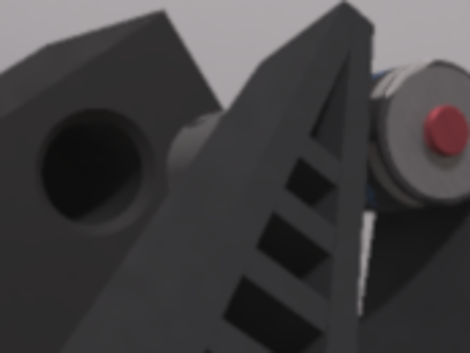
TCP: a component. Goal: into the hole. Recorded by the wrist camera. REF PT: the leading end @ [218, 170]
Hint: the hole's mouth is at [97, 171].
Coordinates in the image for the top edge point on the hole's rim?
[93, 118]

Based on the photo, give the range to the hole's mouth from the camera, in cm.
19.3 cm

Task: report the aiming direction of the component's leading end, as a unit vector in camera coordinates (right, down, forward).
[-0.60, 0.16, 0.79]

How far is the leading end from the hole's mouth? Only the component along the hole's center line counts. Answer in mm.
27 mm

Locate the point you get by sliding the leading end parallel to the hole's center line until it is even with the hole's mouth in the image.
[126, 178]

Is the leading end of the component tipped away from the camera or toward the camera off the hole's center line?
away

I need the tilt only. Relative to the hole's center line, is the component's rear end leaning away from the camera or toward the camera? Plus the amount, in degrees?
toward, 3°

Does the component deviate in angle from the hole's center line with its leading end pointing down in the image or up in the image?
down

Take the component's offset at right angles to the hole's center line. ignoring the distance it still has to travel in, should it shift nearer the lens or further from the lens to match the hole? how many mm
nearer the lens, 4 mm

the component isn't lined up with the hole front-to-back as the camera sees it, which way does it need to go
forward, toward the camera
